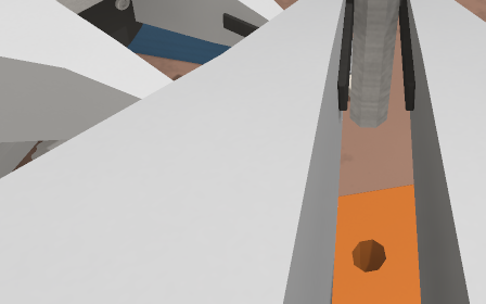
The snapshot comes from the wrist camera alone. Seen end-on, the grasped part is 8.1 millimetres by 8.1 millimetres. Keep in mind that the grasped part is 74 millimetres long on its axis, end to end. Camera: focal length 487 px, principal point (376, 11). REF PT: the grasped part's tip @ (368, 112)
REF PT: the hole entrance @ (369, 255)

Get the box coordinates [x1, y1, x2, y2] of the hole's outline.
[352, 239, 385, 272]

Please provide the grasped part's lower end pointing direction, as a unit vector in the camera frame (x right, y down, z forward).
[-0.06, 0.80, 0.60]

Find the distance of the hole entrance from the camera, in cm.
15.7 cm

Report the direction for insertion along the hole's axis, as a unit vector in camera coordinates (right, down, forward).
[0.00, 0.84, 0.53]

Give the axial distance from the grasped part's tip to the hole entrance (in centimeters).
5.78

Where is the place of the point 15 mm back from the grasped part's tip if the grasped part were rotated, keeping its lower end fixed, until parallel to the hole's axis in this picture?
(367, 59)

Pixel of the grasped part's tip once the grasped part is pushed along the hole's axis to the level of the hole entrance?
(370, 262)

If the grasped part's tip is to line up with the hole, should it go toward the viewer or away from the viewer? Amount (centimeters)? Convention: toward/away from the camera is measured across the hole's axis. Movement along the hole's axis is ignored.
0.21 cm away

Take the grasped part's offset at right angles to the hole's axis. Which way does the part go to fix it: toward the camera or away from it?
Away from the camera, 2.1 mm.

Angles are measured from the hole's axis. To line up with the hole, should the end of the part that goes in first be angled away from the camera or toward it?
toward

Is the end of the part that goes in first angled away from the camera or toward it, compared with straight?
away

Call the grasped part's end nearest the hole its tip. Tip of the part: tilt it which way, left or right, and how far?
3.3° to the right

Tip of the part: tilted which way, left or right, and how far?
3.3° to the left
